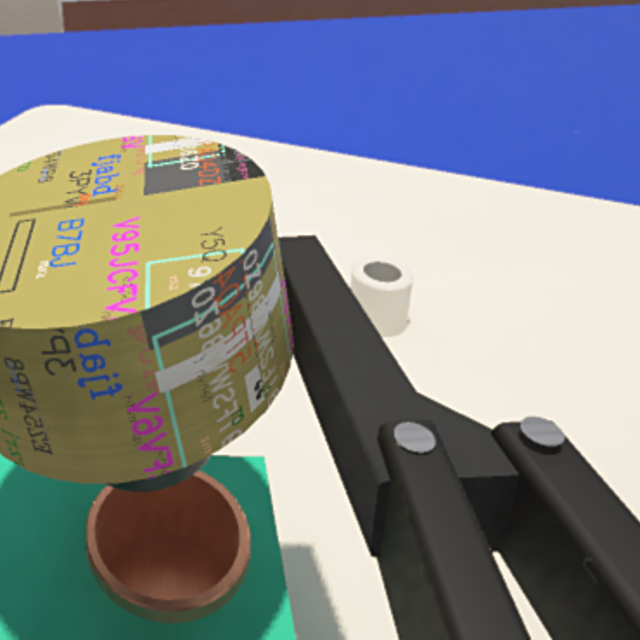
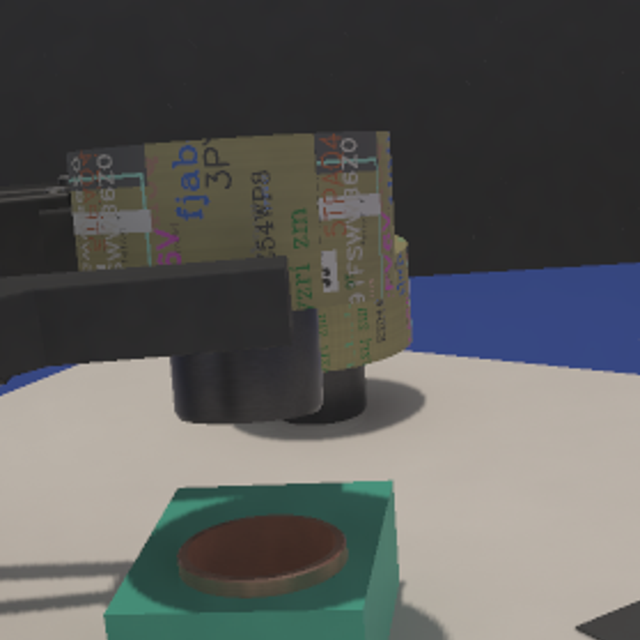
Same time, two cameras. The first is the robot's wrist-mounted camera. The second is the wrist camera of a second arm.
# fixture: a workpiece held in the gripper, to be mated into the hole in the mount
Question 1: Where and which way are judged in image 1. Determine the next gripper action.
Swing the workpiece's upper end 9° right, pivoting on its tip. Shift the workpiece 2.8 mm right. Then guide it straight in.
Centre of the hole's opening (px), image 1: (166, 528)
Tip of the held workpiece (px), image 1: (148, 431)
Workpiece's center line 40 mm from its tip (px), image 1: (103, 254)
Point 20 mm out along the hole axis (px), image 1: (164, 455)
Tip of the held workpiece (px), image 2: (249, 412)
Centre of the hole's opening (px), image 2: (261, 545)
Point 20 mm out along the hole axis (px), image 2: (250, 447)
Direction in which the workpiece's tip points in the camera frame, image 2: [0.06, 0.96, 0.29]
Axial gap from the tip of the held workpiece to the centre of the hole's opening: 26.1 mm
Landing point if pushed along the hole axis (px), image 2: (263, 540)
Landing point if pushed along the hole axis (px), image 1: (152, 528)
